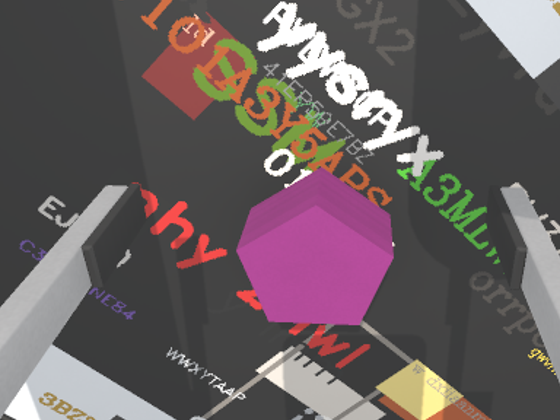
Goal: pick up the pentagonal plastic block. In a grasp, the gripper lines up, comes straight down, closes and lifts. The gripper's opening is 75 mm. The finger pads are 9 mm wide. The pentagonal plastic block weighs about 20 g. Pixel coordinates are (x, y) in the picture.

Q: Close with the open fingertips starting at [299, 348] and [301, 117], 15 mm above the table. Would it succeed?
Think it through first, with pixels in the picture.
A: Way in: clear.
The fingers overlap it by 5 mm from their tips.
Width at the pads: 37 mm
Once gripped, the pads press on it about 20° from head-on.
Weight: about 20 g
Center of mass: [317, 250], 4 mm horizontally from the middle of where it's gripped
The pads can hold that.
Answer: Yes
